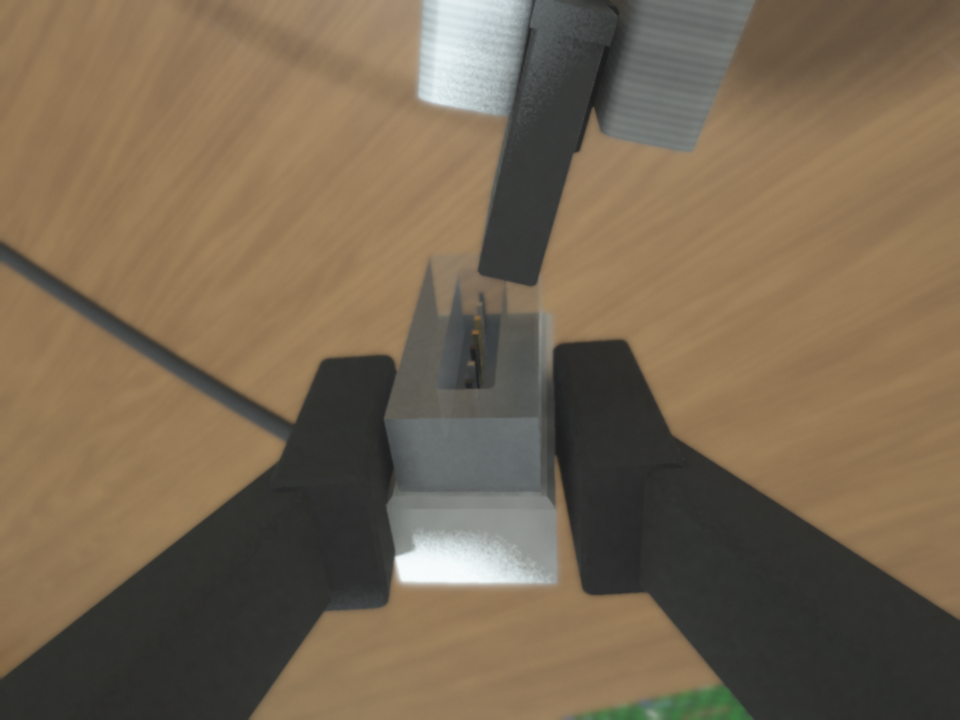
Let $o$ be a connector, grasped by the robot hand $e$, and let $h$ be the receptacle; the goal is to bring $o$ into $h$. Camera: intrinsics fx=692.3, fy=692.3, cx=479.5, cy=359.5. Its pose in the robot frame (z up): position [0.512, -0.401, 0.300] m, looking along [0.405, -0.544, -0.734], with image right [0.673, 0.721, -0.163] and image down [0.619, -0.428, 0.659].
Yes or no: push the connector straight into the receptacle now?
No. Swing the connector's rear end 16 deg to the left and 3 deg toward the viewer, pivoting on its leading end. Move the connector 4.6 mm to the left. Then push it straight in.

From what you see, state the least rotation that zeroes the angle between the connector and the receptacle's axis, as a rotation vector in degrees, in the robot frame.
[3, 6, 15]

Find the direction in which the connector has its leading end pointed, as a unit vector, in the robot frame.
[0.58, -0.79, 0.19]

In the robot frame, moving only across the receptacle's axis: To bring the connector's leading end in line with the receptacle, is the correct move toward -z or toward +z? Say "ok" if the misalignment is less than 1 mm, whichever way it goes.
ok

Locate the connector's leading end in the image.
[510, 232]

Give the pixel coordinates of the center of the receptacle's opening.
[474, 321]

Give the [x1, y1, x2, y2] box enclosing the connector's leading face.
[476, 190, 536, 289]

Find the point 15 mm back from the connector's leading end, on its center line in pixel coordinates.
[547, 83]

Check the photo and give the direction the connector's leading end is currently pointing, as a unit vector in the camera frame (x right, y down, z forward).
[-0.21, 0.82, 0.53]

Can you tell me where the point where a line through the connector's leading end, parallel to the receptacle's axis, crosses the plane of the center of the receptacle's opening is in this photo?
[515, 318]

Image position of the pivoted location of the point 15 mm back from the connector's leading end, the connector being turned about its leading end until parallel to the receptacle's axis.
[501, 82]
